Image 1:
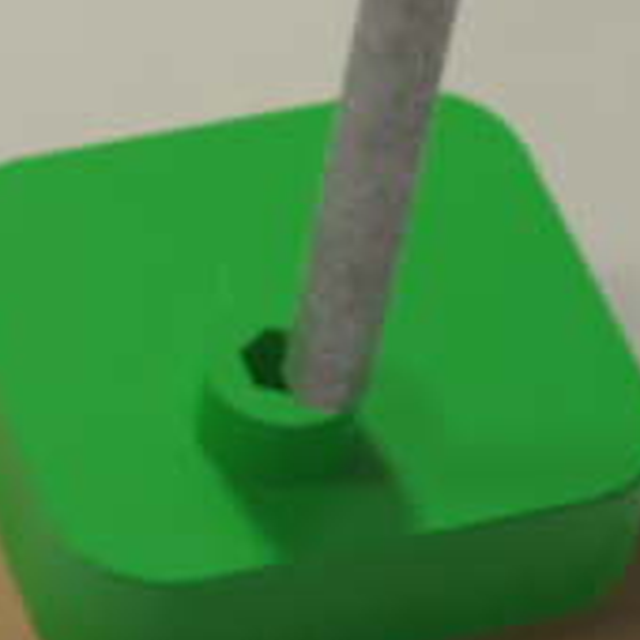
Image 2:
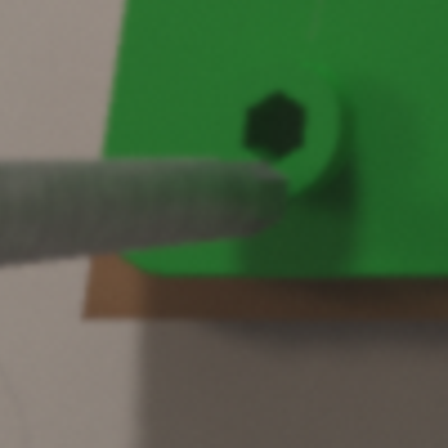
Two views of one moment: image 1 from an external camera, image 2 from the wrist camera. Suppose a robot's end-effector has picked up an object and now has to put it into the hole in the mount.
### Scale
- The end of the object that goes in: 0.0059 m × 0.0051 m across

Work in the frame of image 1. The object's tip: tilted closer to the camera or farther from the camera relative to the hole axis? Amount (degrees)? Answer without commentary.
0 degrees
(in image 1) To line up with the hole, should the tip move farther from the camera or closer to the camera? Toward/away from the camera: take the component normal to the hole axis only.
Farther
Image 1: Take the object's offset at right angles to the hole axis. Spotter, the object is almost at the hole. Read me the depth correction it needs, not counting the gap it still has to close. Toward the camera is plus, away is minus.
-4.7 mm
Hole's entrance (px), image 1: (284, 361)
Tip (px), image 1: (324, 385)
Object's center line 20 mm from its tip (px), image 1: (369, 180)
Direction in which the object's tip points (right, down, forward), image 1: [-0.04, 0.57, 0.82]
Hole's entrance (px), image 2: (274, 128)
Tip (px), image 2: (258, 197)
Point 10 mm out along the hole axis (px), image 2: (241, 127)
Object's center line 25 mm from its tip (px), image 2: (162, 203)
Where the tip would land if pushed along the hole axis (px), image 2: (270, 197)
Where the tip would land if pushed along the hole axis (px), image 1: (316, 419)
